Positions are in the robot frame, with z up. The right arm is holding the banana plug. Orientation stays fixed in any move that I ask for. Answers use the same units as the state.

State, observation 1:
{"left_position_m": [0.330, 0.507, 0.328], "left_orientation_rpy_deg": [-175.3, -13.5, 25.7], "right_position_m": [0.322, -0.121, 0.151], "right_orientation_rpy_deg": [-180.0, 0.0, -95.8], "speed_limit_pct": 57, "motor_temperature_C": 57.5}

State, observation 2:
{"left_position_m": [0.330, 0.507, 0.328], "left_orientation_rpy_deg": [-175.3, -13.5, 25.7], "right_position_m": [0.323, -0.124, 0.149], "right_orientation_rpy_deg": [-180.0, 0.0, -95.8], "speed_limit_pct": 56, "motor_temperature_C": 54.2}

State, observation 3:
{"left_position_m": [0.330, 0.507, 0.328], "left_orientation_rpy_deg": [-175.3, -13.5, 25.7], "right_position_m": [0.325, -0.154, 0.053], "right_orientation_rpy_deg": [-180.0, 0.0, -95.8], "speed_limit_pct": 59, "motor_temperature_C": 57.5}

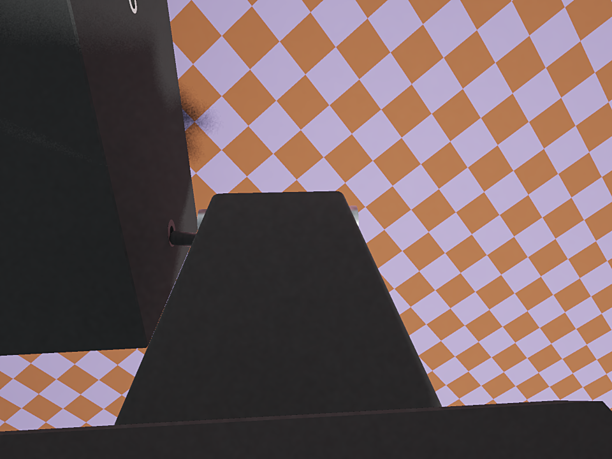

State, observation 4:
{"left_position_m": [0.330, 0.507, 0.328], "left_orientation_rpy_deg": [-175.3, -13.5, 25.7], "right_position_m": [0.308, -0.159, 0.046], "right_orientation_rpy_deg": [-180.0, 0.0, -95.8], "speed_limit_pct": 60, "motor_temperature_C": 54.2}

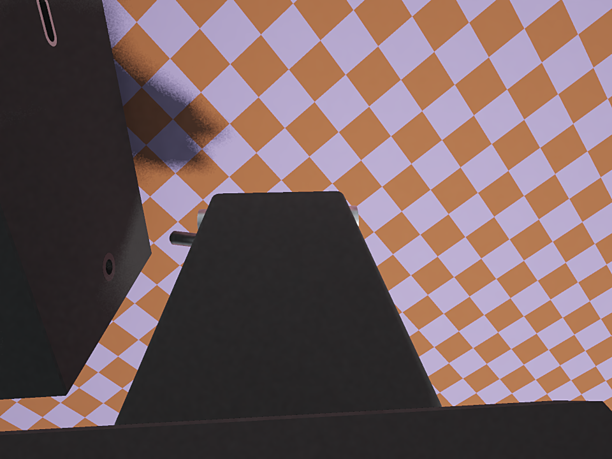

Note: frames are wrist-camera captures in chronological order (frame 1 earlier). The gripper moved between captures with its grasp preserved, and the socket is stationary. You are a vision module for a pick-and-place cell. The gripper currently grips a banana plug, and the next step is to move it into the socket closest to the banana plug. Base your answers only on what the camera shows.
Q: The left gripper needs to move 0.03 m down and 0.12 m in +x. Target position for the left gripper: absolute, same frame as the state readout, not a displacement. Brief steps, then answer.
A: Now at [0.330, 0.507, 0.328]
Move by [0.120, 0.000, -0.030]
x: 0.330 + 0.120 = 0.450
y: 0.507 + 0.000 = 0.507
z: 0.328 - 0.030 = 0.298
Final answer: [0.450, 0.507, 0.298]
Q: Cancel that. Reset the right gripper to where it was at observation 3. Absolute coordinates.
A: [0.325, -0.154, 0.053]
